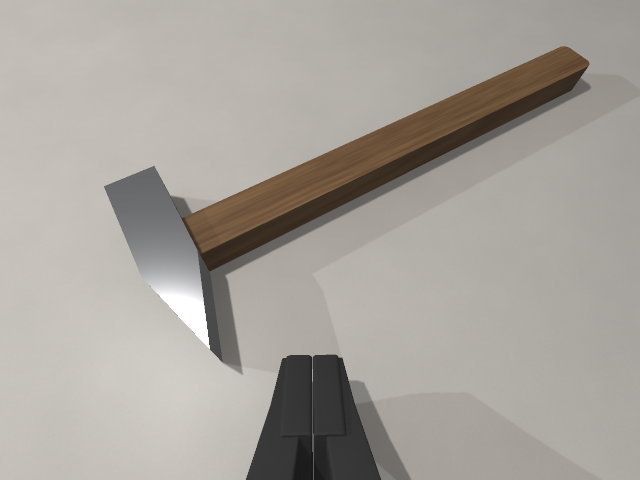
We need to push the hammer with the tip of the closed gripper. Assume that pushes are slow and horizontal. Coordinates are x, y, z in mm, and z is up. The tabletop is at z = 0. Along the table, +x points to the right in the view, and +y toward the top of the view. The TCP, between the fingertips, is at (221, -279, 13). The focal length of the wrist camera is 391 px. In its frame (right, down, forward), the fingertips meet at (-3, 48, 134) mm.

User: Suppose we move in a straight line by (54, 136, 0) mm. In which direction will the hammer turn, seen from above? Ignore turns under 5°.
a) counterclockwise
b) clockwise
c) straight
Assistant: a

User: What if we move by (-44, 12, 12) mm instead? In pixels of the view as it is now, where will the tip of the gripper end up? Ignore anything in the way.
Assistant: (178, 334)

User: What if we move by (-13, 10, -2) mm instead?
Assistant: (276, 351)
